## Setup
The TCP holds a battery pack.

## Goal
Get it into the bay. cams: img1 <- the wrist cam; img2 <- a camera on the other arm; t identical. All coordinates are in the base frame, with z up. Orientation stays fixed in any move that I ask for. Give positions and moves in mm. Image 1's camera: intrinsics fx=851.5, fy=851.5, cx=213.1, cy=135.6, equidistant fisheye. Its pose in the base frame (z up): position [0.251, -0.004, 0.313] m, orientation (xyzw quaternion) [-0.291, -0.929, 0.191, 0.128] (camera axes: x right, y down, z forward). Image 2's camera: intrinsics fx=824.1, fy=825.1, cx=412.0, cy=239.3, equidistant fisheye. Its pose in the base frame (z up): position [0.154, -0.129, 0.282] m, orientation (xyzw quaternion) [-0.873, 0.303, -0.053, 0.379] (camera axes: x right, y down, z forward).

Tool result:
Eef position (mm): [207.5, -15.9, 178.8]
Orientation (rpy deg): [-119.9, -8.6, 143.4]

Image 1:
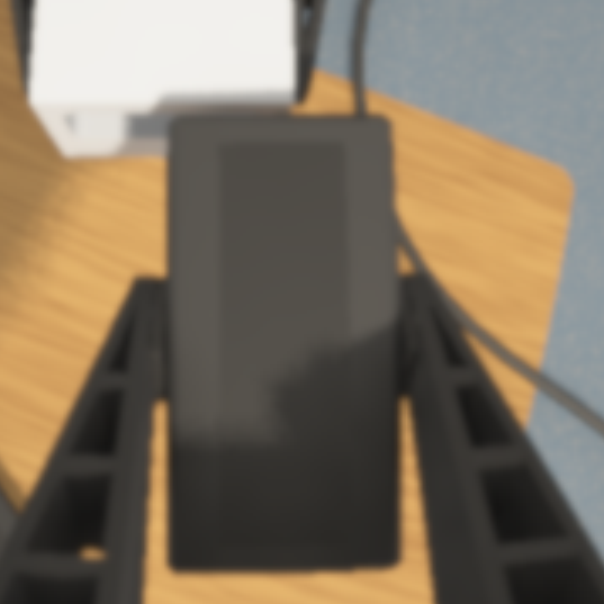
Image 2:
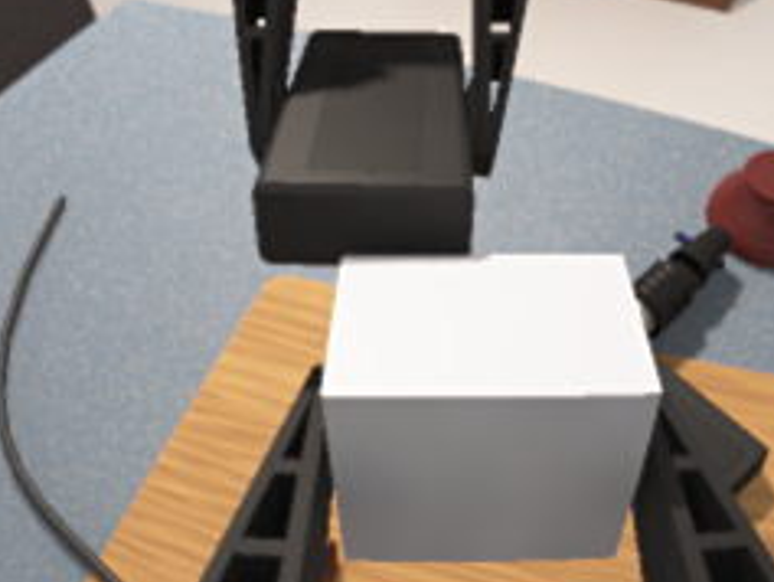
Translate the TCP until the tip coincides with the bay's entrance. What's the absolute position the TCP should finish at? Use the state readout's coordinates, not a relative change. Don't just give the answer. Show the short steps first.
Now at [207.5, -15.9, 178.8]
Move by [9.8, -16.4, -17.8]
x: 207.5 + 9.8 = 217.3
y: -15.9 - 16.4 = -32.3
z: 178.8 - 17.8 = 161.0
Answer: [217.3, -32.3, 161.0]

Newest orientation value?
[-119.9, -8.6, 143.4]
